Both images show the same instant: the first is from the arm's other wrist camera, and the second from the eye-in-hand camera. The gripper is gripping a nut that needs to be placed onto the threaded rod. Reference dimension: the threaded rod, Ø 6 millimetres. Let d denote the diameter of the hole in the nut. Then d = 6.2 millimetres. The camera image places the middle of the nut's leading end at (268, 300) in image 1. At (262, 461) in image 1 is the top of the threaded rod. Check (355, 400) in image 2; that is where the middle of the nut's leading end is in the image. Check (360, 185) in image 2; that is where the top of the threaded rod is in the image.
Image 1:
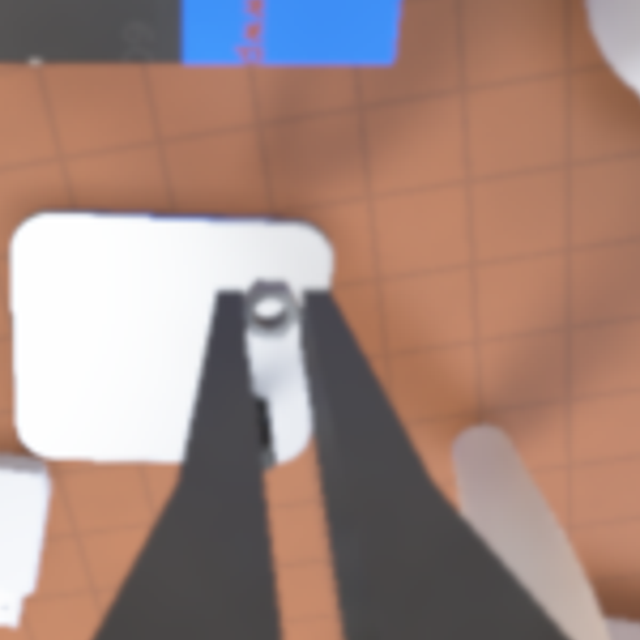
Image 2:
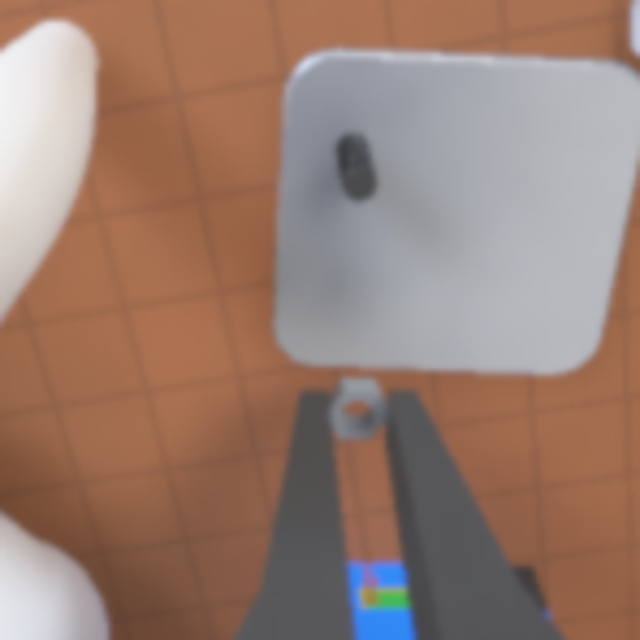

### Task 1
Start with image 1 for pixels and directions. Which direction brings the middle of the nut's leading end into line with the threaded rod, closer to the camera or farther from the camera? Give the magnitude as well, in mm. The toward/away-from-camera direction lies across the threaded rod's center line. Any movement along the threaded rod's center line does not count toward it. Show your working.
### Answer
Image 1: leading end at (268, 300), threaded rod at (262, 461)
Image 2: leading end at (355, 400), threaded rod at (360, 185)
Let g be the gap along the axis, d the offset away from image 1's camera, and s the offset to the right in image 1
s ≈ 4.6 mm
In image 1 it looks -28.6 mm out along the axis: 0.65 g + 0.76 d - 0.01 s = -28.6
In image 2 it looks 36.5 mm out along the axis: 0.36 g - 0.93 d - 0.1 s = 36.5
Solving: g = 1.7 mm, d = -39.1 mm
=> Farther, 39.1 mm
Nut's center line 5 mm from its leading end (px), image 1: (270, 315)
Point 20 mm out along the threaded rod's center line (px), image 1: (270, 531)
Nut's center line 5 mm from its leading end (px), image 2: (357, 415)
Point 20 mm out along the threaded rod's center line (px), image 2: (370, 234)
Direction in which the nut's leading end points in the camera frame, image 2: [0.00, -0.52, 0.85]
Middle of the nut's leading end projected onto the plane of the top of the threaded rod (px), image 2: (354, 395)
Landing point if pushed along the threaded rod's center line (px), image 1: (267, 294)
